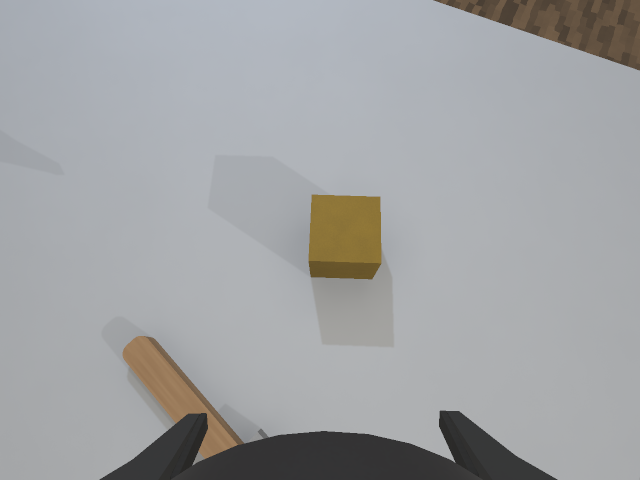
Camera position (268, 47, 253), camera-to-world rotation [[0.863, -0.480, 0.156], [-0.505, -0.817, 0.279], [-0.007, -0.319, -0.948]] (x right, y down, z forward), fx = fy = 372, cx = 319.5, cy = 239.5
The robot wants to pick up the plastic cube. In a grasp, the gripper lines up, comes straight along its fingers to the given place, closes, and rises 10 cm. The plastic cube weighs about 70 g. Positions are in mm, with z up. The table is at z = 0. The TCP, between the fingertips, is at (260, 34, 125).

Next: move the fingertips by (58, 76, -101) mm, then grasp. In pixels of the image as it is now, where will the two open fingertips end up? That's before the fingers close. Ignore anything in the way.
(285, 237) and (396, 236)

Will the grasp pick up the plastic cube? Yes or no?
Yes
